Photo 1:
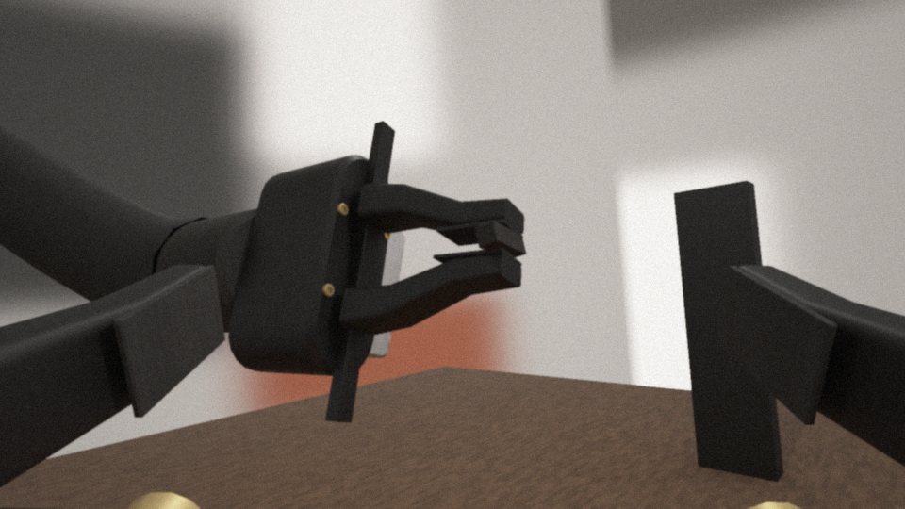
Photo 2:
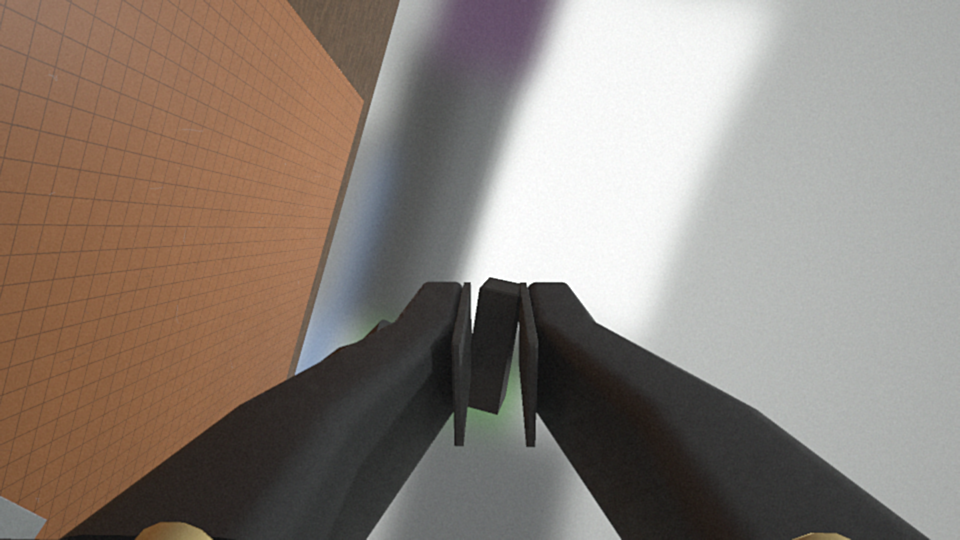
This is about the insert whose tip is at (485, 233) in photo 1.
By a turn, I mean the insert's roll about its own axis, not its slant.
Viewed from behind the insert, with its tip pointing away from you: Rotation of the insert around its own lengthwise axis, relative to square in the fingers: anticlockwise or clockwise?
clockwise
